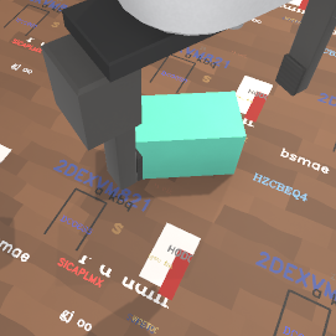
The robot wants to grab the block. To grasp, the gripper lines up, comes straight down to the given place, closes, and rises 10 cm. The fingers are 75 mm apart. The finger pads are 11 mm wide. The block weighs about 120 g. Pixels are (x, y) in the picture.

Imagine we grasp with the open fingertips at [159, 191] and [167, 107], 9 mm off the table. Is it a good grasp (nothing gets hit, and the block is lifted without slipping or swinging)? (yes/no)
yes
